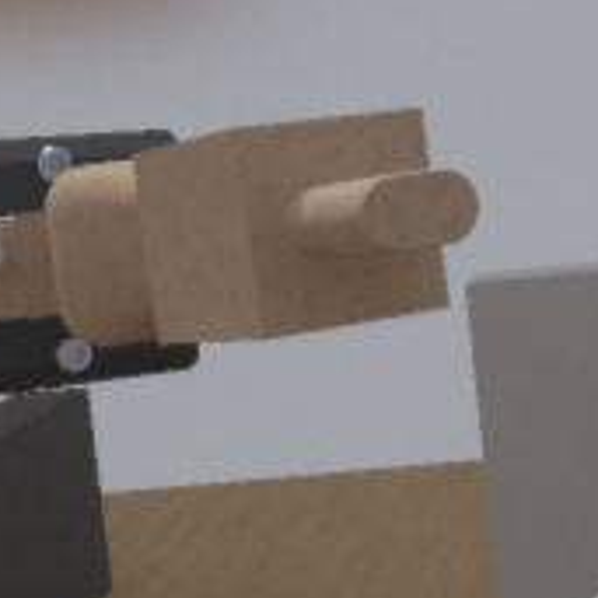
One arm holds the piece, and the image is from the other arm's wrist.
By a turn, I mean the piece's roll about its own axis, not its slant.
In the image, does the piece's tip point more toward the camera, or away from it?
toward
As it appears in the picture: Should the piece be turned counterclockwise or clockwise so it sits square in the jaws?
clockwise
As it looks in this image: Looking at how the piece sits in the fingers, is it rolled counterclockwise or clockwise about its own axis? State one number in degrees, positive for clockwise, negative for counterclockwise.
-2.5
